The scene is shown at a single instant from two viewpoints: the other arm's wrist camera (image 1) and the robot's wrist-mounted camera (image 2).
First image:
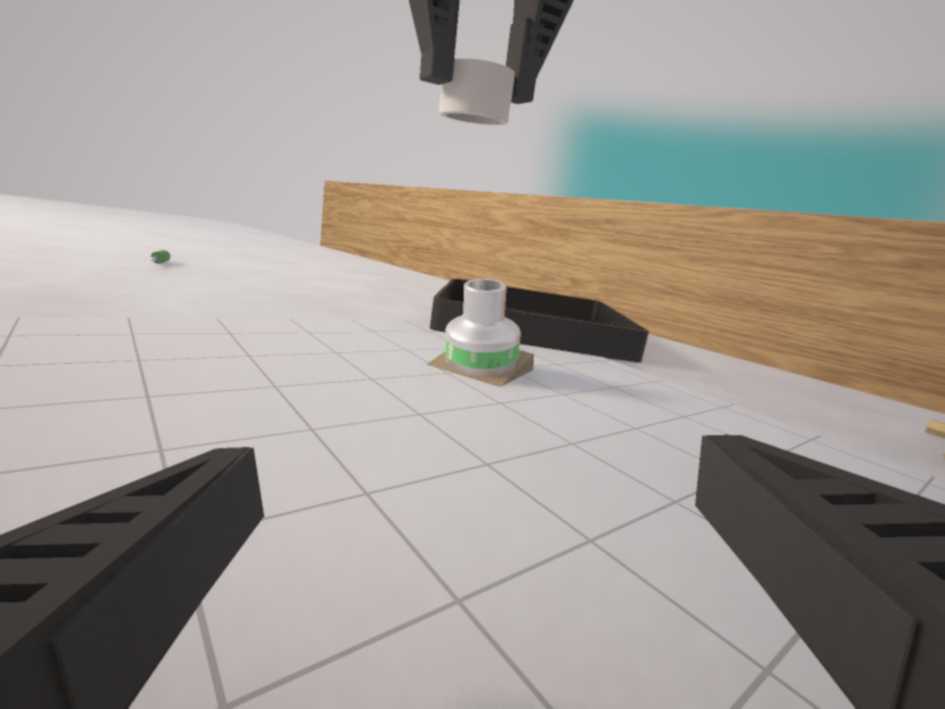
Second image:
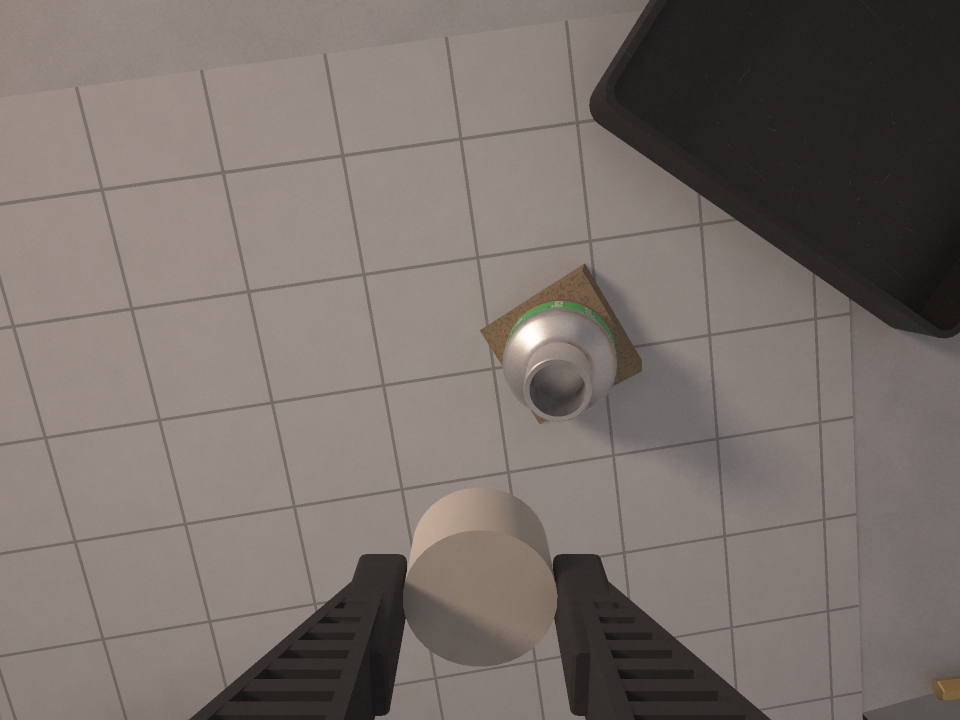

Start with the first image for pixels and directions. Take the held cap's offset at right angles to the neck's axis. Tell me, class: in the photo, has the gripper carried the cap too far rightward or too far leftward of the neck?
It has carried it too far leftward.
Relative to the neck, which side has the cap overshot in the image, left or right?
Left
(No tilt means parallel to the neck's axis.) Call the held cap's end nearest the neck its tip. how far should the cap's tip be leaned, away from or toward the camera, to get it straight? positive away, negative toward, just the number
+7°
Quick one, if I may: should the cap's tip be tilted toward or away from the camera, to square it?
Away
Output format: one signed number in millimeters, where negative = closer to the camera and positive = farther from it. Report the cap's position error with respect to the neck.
-12.6
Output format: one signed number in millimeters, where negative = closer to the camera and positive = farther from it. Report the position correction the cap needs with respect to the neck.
12.6
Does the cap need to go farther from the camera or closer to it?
Farther from the camera, by 12.6 mm.
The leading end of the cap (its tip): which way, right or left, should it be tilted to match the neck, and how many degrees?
Right, 5°
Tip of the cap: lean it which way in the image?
Right
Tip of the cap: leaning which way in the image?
Left
